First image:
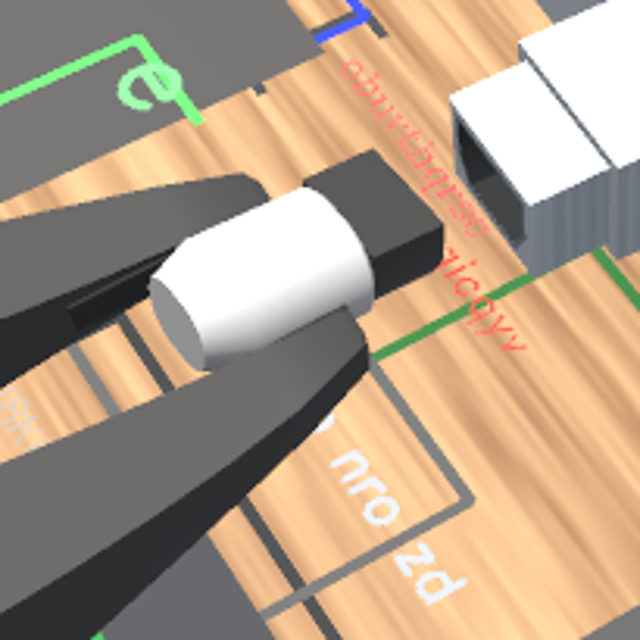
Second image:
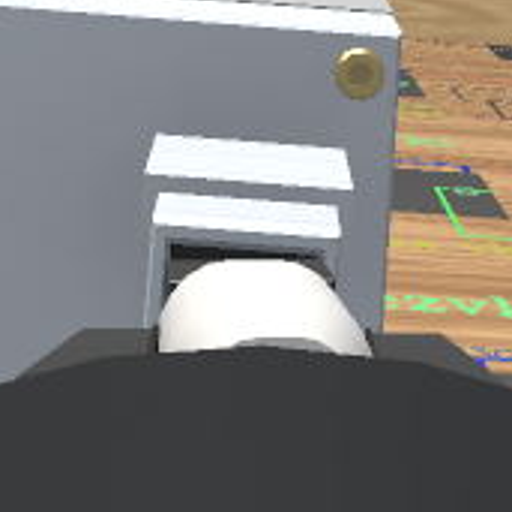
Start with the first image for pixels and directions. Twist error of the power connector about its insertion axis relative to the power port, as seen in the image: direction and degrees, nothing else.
counterclockwise 3.6°

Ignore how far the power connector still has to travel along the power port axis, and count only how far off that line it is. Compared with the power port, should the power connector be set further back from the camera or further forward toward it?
Further back

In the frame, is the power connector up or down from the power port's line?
It's up from the line in the frame.

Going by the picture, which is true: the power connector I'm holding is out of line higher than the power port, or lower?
higher

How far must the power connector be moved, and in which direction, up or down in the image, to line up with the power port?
1.3 mm down

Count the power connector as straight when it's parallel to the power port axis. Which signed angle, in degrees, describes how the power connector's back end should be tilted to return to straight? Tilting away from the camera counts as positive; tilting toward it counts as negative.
+8.7°

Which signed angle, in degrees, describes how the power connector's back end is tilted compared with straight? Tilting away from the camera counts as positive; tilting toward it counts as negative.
-8.7°
